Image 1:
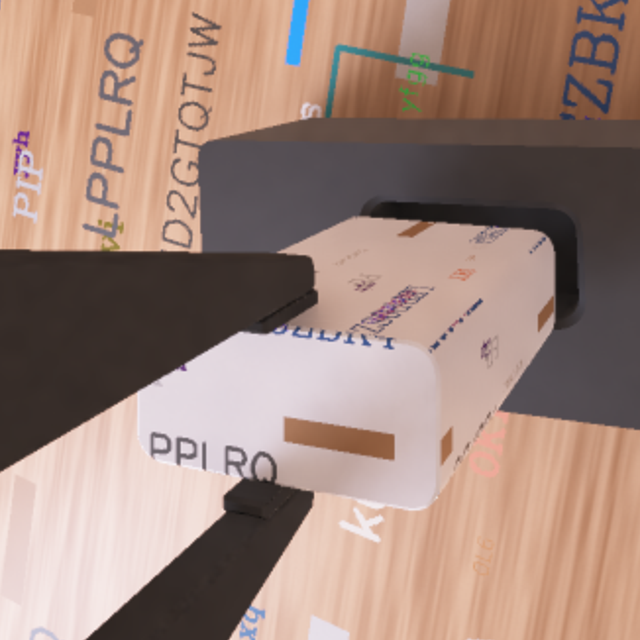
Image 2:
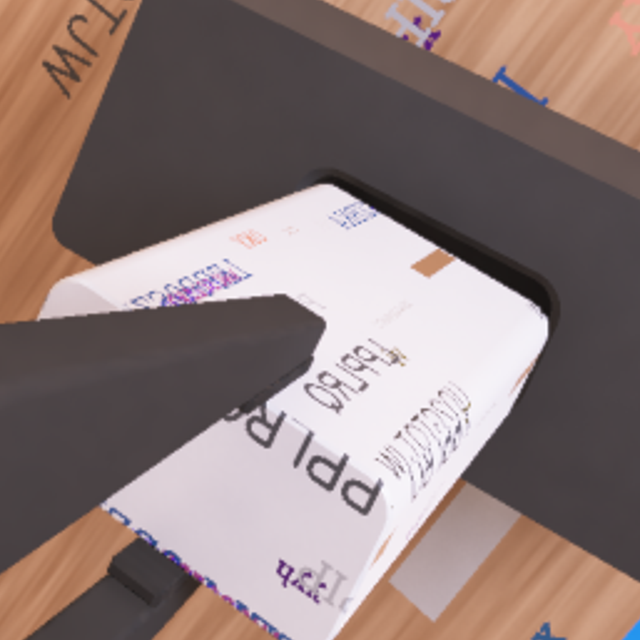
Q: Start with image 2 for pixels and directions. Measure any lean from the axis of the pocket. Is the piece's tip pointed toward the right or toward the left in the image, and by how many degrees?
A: Toward the right, 3°

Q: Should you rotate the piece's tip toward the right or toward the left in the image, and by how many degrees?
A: Toward the left, 3°

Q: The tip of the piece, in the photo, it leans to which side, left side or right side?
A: right

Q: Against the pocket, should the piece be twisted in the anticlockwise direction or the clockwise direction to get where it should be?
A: anticlockwise

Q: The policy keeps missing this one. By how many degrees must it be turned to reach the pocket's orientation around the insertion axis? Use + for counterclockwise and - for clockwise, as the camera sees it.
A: 2°

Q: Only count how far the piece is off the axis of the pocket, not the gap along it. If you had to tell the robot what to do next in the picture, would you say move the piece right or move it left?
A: I'd say move it left.
